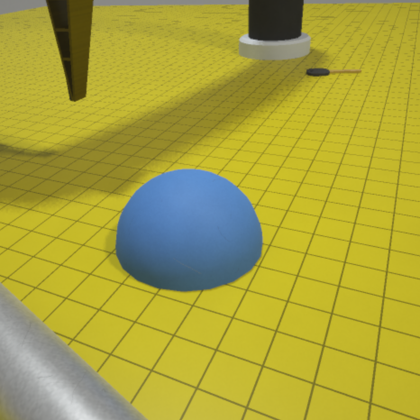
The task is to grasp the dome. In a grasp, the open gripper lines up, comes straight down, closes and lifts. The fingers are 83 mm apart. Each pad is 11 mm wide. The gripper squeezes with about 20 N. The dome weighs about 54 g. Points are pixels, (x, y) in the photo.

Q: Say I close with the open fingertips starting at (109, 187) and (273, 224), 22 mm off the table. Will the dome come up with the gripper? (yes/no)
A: no
